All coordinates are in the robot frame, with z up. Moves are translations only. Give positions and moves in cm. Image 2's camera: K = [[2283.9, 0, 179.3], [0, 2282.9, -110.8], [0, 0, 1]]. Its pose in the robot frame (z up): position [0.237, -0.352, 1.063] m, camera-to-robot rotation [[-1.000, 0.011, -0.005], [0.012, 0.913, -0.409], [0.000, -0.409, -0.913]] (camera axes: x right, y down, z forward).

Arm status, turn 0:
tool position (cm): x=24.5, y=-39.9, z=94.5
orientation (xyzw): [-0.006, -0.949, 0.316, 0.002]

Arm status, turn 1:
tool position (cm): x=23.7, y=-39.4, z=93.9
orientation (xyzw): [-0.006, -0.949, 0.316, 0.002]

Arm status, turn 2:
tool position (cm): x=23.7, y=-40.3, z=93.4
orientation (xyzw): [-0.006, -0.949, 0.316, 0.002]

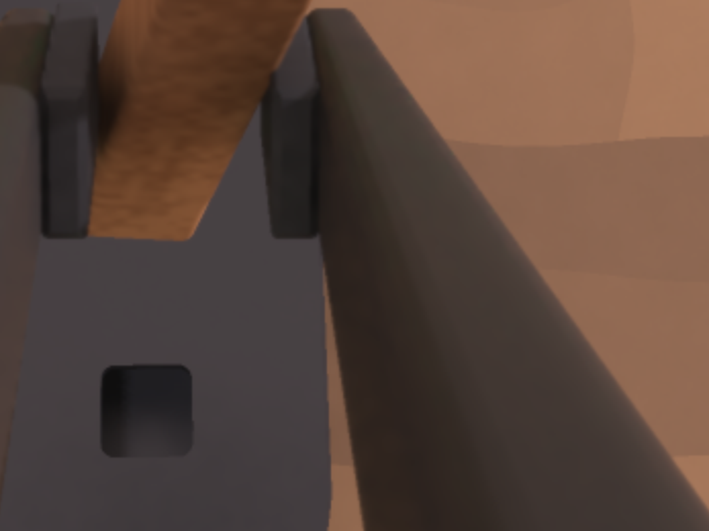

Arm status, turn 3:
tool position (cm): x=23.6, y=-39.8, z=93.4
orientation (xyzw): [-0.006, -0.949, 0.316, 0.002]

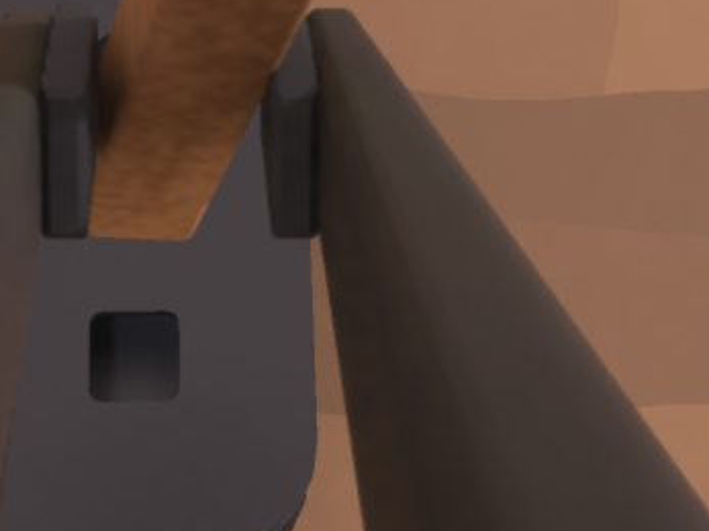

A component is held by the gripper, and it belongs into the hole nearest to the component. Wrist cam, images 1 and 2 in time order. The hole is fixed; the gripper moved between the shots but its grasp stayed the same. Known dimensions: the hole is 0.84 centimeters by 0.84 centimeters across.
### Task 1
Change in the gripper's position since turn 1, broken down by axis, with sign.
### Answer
x=-0.1, y=-0.4, z=-0.5
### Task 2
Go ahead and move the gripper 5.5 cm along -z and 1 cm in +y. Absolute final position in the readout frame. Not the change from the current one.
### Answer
x=23.6, y=-38.8, z=87.9
